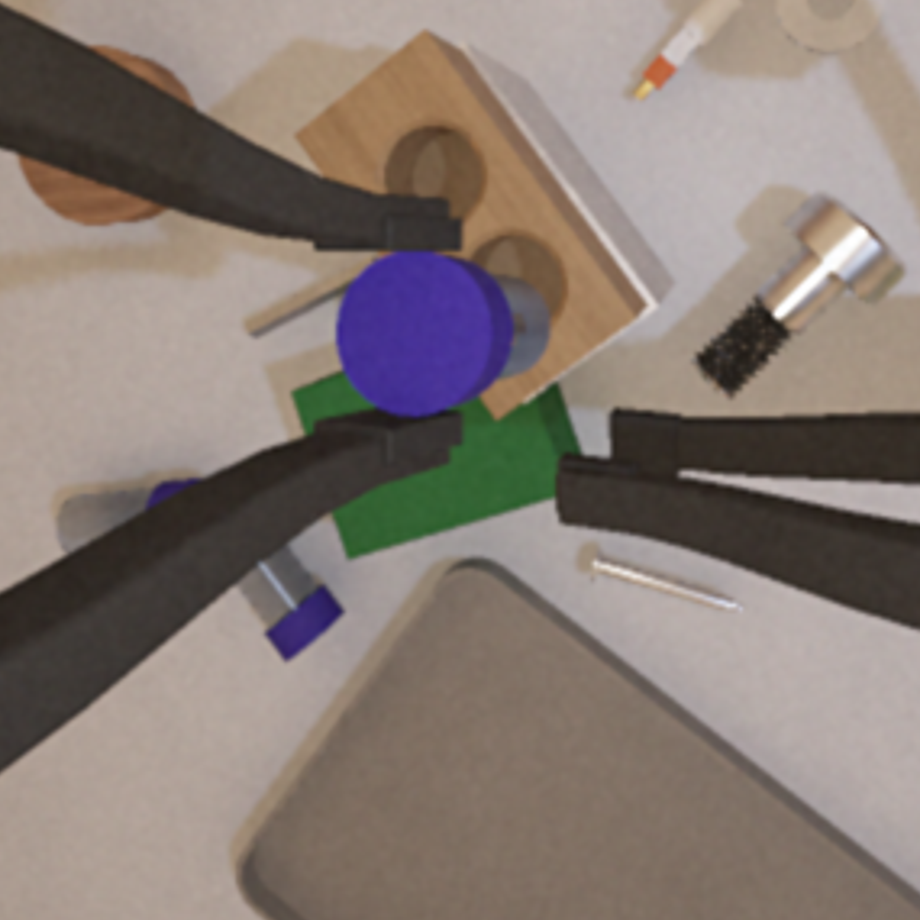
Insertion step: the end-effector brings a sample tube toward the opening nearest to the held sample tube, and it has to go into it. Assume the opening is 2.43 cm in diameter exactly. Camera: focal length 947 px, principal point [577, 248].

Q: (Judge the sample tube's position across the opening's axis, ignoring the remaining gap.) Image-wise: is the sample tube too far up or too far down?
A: Too far down
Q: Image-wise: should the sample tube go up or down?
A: Up
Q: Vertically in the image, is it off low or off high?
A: Low
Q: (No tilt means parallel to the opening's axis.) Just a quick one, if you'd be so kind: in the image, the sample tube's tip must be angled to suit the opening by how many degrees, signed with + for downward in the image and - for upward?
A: -6°
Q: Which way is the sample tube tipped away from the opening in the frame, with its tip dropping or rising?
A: dropping
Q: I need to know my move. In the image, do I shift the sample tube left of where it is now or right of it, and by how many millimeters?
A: Left of it, 4.0 mm
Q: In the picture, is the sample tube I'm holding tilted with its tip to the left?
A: No
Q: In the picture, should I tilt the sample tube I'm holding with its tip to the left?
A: Yes
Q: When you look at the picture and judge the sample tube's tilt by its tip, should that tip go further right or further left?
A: The tip should go further left.
